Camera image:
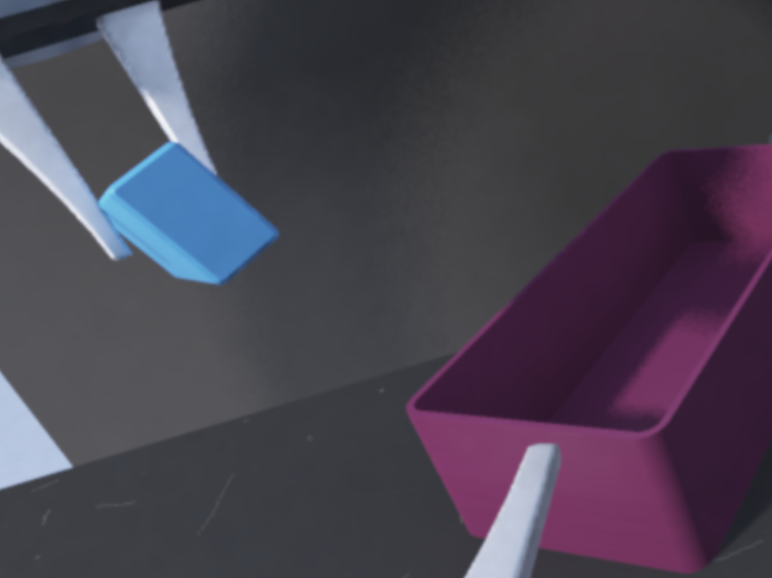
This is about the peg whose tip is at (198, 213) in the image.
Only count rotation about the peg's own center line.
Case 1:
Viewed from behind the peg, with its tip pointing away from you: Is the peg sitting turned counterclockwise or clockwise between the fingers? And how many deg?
17° clockwise
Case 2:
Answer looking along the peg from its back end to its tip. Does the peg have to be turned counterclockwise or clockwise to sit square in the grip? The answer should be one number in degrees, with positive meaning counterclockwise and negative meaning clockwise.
17
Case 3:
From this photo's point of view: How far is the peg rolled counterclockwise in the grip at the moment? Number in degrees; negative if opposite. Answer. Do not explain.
17
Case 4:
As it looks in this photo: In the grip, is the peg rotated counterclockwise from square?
yes
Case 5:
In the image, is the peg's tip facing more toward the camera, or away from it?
toward
